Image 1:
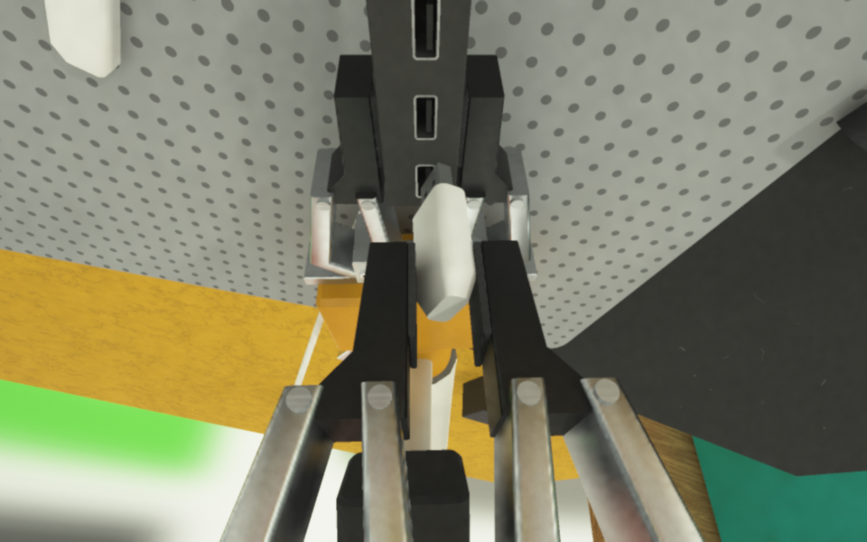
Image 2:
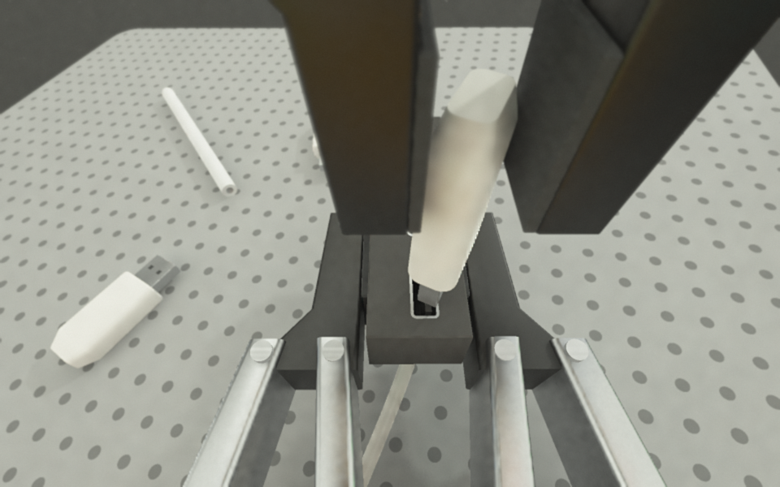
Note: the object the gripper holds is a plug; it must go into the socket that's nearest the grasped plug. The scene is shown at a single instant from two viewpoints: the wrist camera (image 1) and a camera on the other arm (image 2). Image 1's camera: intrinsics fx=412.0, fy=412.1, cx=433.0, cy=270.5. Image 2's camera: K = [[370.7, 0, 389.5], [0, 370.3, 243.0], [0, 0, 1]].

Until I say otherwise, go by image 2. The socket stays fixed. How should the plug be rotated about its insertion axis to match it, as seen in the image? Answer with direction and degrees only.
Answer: counterclockwise 26 degrees

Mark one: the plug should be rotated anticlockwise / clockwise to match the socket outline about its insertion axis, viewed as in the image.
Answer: anticlockwise

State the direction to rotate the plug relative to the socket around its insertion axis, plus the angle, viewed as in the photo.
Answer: counterclockwise, 26°

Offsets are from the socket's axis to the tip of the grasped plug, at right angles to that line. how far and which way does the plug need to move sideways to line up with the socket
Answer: 2.5 mm left

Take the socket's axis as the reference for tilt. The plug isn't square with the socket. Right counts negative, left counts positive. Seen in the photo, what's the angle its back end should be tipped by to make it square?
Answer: 2°

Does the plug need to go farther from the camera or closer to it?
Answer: Closer to the camera, by 2.4 mm.

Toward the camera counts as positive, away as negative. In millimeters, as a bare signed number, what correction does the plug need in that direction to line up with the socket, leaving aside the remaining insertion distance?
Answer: 2.4

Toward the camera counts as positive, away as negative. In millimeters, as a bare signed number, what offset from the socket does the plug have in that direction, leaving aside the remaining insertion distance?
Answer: -2.4

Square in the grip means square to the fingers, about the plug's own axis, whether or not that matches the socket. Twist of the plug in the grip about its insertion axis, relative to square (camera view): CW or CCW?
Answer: CW

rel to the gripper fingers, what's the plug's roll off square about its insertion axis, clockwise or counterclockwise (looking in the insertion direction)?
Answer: clockwise

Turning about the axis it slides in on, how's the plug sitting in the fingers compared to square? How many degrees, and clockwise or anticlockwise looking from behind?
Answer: 26 degrees clockwise
